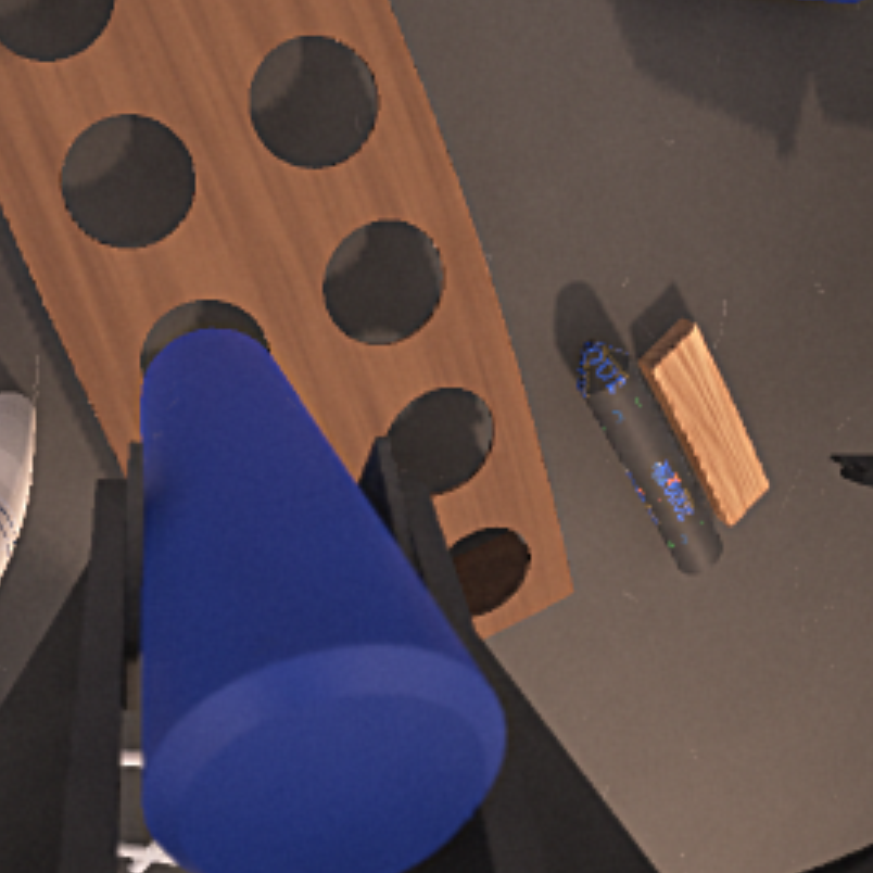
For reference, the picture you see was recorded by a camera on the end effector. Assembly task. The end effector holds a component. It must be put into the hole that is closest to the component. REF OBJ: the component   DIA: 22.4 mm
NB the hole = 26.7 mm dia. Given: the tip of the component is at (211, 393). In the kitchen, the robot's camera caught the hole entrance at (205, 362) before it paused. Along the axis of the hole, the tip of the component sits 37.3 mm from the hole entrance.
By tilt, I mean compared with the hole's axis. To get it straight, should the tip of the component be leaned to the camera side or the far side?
Lean it 4° to the camera side.
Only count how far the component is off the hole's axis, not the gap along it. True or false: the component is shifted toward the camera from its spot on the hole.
True
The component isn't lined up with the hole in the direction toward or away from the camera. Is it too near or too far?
Too near
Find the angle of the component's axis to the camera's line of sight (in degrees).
18
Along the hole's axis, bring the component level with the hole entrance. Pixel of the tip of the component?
(196, 329)
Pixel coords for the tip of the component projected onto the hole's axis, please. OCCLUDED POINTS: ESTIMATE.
(223, 434)
